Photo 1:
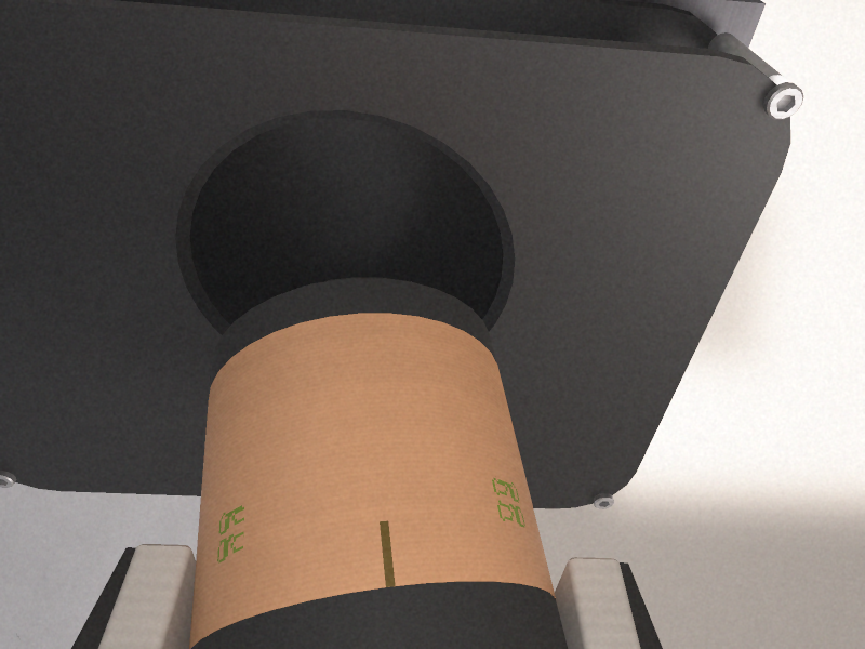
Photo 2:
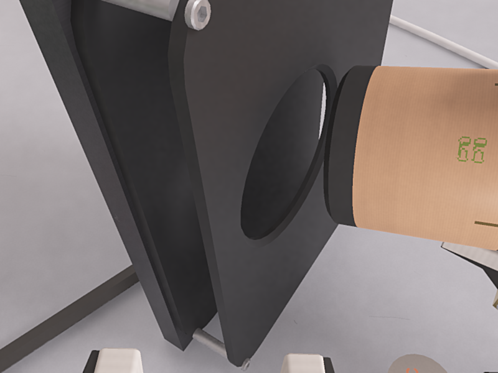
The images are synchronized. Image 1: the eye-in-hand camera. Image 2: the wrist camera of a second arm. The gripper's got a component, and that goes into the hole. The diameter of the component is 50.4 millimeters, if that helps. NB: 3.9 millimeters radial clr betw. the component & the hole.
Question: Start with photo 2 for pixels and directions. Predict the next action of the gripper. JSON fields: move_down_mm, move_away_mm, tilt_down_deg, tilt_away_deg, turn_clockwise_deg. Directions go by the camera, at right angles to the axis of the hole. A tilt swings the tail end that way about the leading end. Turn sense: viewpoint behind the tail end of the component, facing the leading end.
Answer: {"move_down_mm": 9.9, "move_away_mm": -6.4, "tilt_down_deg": 14, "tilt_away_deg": -2, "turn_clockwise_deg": 0}
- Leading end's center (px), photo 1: (355, 360)
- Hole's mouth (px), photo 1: (348, 273)
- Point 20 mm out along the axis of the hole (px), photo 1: (336, 346)
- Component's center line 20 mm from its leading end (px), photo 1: (364, 459)
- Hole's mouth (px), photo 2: (294, 160)
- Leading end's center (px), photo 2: (343, 145)
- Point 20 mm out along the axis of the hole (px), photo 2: (351, 183)
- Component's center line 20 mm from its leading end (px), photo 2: (407, 152)
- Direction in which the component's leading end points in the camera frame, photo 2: [-0.91, -0.13, 0.39]
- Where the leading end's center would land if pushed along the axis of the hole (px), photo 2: (311, 134)
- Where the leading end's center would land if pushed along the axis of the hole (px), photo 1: (360, 320)
